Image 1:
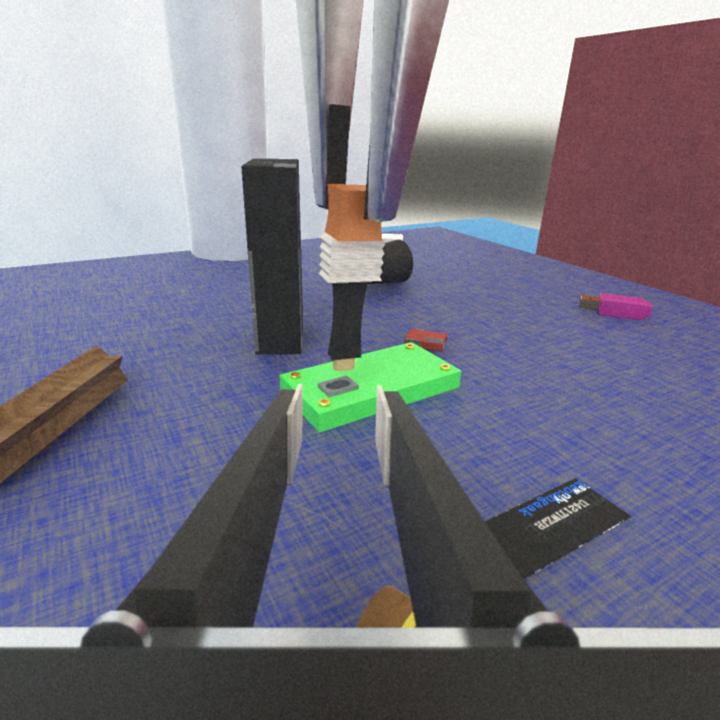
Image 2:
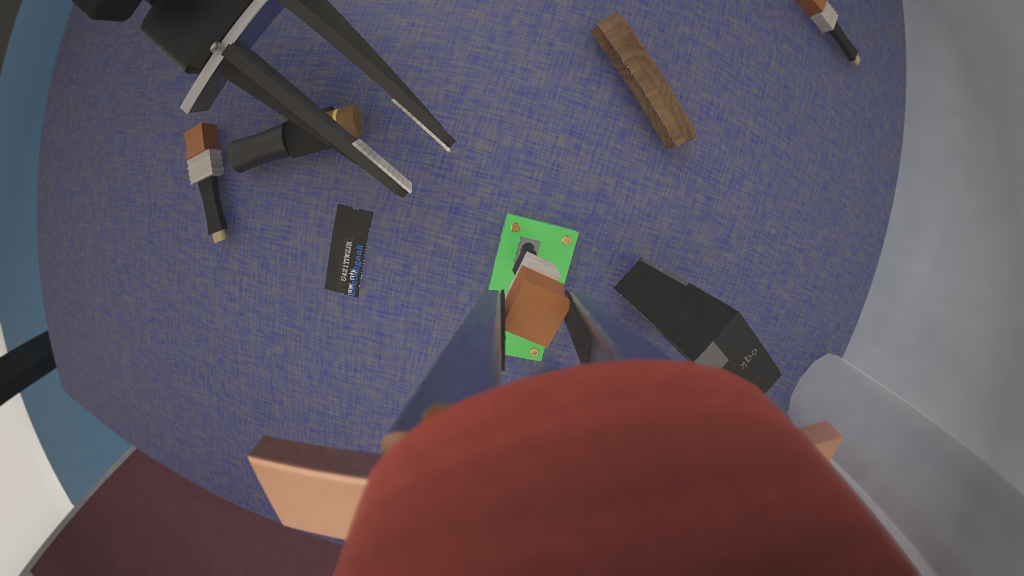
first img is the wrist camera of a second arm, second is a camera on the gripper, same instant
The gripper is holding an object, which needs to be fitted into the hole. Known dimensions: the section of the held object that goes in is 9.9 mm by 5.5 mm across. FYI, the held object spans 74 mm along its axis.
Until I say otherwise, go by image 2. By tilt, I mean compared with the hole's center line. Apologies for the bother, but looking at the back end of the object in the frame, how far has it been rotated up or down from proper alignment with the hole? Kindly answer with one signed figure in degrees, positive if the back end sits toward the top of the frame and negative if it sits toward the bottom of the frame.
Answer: -2°
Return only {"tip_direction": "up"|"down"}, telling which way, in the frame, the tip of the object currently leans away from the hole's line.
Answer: {"tip_direction": "up"}
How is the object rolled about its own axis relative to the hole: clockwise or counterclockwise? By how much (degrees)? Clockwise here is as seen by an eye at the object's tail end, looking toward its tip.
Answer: 11° clockwise
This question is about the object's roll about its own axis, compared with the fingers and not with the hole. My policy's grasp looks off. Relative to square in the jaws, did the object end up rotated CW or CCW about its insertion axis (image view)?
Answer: CW
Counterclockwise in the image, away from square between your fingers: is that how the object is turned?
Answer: No
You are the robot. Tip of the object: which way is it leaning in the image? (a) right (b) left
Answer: a
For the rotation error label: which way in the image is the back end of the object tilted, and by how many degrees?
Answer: Left, 2°
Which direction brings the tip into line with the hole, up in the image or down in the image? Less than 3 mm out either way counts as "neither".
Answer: neither
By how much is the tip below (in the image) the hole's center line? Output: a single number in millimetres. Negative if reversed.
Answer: +0.6
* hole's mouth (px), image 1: (338, 384)
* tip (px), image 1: (343, 368)
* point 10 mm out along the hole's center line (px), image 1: (338, 363)
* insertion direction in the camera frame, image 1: [-0.02, 0.90, 0.44]
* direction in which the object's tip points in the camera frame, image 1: [-0.07, 0.90, 0.44]
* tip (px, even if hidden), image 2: (523, 258)
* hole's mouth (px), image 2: (527, 253)
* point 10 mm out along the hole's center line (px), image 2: (529, 257)
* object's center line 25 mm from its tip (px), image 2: (526, 271)
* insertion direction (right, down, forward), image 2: [-0.06, -0.28, 0.96]
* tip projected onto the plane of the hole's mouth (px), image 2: (521, 254)
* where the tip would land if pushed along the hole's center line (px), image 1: (343, 385)
